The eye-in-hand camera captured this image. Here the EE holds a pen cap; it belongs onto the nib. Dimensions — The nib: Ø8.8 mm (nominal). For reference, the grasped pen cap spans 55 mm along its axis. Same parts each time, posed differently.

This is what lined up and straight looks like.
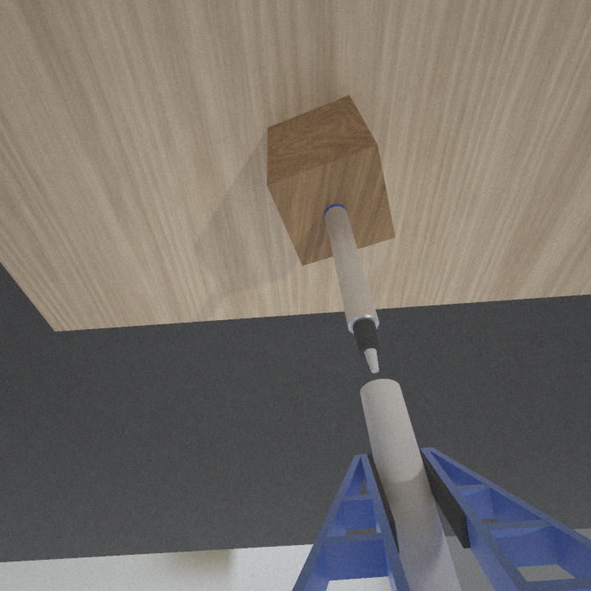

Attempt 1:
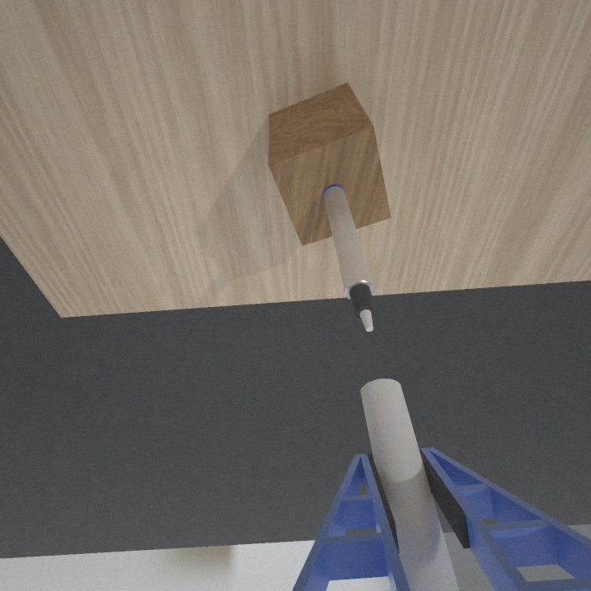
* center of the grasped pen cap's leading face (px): (380, 388)
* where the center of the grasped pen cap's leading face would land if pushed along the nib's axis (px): (366, 332)
